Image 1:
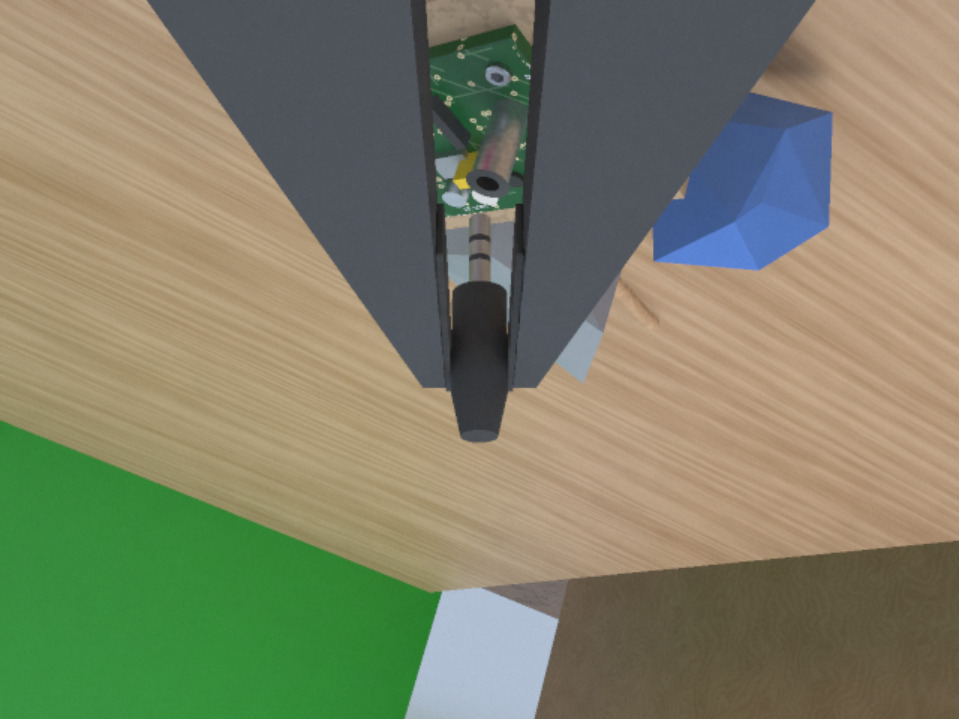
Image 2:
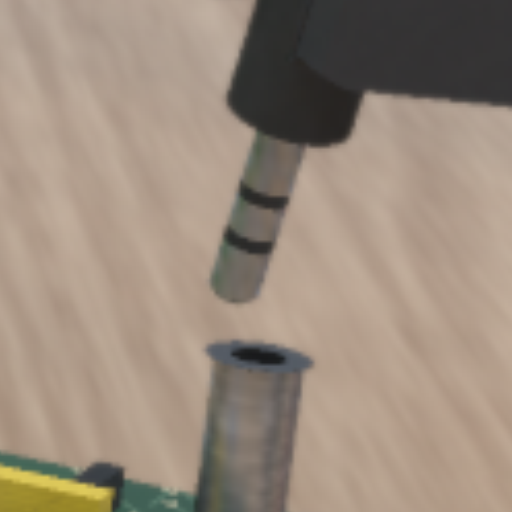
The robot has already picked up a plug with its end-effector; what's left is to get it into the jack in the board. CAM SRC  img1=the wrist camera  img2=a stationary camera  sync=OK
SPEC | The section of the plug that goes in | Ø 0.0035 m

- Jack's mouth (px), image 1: (487, 183)
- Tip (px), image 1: (479, 217)
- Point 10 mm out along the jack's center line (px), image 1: (470, 234)
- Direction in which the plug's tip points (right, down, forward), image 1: [0.00, -0.91, 0.41]
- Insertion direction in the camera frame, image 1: [0.27, -0.87, 0.40]
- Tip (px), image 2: (231, 294)
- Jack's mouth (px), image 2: (258, 357)
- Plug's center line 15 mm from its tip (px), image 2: (292, 101)
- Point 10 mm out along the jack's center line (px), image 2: (276, 215)
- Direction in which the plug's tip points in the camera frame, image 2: [-0.23, 0.89, 0.40]
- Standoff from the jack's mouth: 0.46 cm
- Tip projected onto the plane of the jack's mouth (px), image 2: (223, 359)
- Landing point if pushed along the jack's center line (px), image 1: (487, 194)

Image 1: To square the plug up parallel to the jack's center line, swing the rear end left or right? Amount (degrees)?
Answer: Left, 15°

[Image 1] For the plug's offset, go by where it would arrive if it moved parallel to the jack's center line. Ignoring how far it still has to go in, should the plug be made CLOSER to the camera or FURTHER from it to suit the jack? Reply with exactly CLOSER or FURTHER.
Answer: CLOSER

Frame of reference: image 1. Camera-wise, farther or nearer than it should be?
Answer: Farther
